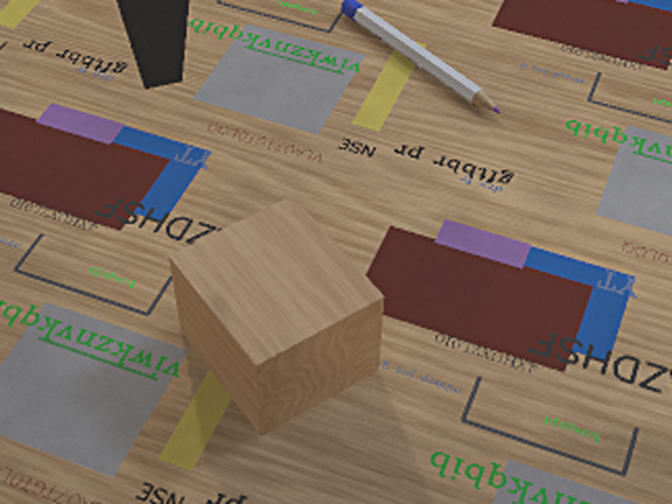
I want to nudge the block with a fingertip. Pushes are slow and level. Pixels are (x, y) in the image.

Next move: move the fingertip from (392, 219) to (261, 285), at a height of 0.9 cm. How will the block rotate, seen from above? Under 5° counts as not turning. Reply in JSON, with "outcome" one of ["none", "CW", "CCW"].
{"outcome": "CCW"}
